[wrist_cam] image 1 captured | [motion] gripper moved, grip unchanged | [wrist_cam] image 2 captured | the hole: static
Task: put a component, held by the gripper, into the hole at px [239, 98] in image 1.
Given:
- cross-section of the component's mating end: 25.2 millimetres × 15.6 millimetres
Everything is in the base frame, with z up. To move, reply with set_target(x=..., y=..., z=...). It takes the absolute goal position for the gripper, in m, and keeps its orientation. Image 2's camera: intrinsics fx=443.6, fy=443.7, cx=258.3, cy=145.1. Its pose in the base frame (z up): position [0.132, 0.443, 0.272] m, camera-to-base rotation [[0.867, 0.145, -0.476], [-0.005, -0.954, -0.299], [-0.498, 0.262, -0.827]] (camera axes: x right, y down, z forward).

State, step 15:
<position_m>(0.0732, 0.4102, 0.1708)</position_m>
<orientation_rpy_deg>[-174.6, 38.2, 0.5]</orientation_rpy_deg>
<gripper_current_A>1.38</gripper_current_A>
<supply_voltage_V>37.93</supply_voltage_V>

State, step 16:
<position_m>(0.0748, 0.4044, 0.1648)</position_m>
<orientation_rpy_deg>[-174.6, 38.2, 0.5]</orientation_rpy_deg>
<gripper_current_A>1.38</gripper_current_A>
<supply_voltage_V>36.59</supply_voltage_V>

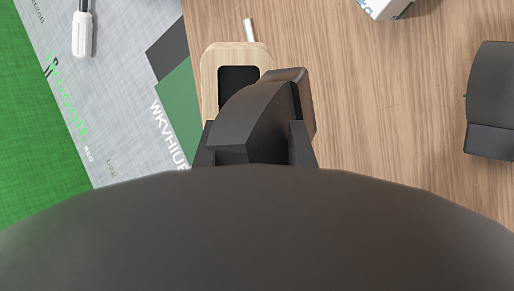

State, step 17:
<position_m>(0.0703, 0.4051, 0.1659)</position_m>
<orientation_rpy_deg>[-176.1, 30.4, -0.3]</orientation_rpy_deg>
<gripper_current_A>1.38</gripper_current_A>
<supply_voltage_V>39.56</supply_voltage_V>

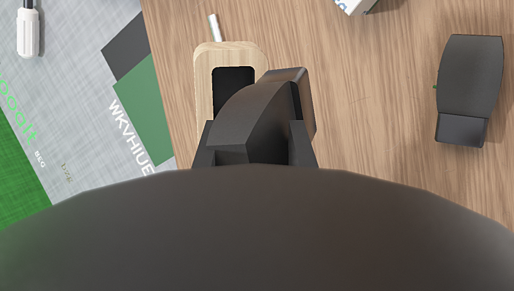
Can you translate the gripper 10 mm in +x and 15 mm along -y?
set_target(x=0.0803, y=0.3901, z=0.1659)
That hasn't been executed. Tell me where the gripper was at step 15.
(0.0732, 0.4102, 0.1708)
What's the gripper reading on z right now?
0.1659
